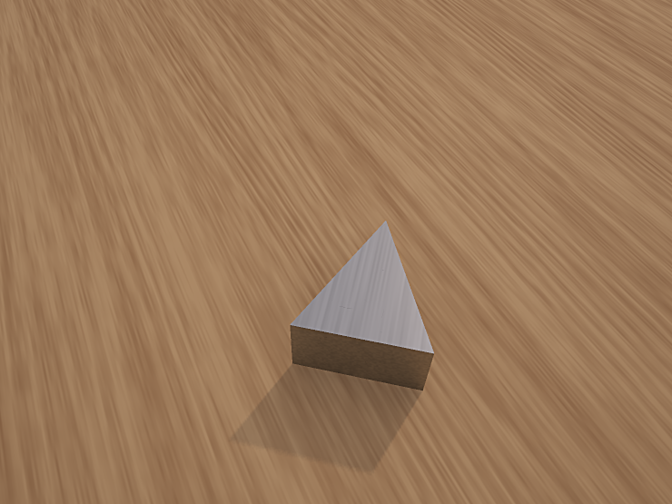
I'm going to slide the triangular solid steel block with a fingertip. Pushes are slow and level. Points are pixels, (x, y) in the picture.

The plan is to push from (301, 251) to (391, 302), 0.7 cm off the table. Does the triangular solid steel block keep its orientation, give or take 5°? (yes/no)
no
